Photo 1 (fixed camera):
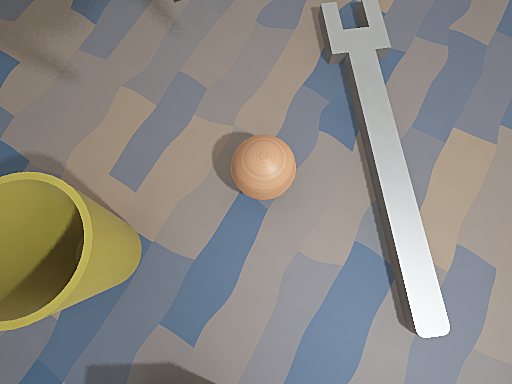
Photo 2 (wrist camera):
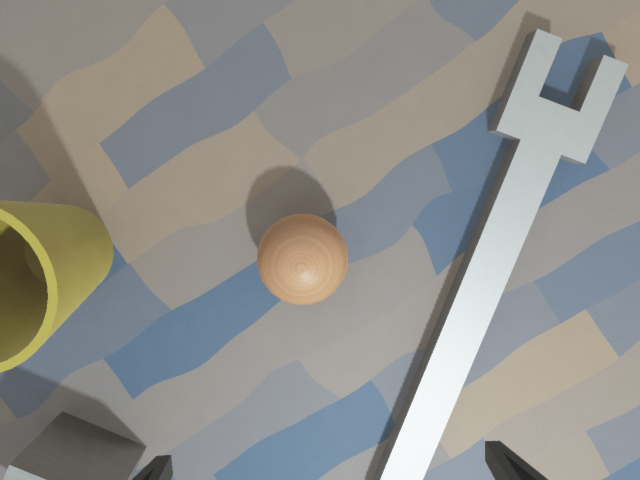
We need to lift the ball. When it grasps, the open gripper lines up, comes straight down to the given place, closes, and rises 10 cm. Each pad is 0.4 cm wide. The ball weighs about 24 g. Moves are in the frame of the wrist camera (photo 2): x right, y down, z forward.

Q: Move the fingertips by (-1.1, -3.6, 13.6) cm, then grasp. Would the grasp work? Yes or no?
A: Yes

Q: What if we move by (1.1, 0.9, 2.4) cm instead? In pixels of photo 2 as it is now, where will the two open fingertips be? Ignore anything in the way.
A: (244, 459) and (496, 447)
